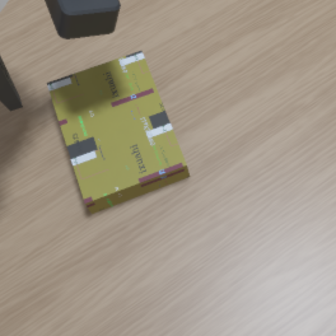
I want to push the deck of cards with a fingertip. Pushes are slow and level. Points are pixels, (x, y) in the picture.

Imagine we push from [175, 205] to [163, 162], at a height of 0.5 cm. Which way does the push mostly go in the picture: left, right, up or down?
up

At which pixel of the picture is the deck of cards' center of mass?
[117, 129]

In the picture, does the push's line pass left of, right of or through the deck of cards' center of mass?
Right of it

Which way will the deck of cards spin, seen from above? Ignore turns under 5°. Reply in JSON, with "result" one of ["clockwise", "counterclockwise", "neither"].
{"result": "counterclockwise"}
